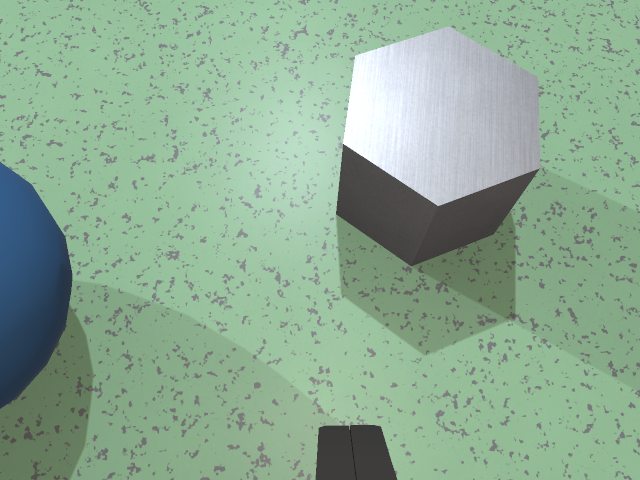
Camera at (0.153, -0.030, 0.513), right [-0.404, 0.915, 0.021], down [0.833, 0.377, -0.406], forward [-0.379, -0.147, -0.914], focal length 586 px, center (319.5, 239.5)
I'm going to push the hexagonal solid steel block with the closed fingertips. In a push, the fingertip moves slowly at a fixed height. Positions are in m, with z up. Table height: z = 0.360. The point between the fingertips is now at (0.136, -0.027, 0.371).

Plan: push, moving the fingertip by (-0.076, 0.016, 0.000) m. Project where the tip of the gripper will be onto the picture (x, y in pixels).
(507, 195)

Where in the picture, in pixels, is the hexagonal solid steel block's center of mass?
(429, 151)

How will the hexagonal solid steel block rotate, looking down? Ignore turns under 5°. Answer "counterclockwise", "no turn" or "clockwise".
counterclockwise

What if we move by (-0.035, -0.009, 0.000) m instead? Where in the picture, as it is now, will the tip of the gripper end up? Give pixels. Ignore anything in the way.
(370, 286)
